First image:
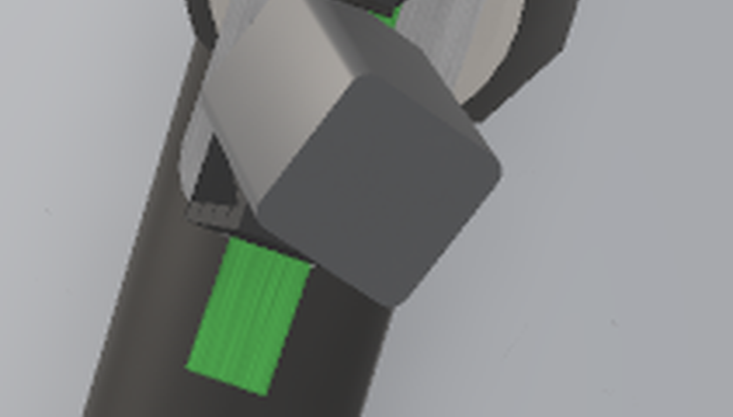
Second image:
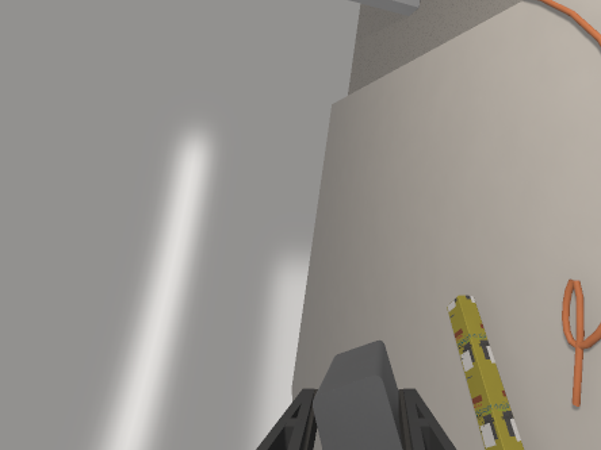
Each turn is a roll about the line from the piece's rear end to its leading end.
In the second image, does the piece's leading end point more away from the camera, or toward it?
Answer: Away
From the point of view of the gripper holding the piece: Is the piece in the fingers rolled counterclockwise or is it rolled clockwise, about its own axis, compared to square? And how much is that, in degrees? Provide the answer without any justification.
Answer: 17.9 degrees counterclockwise
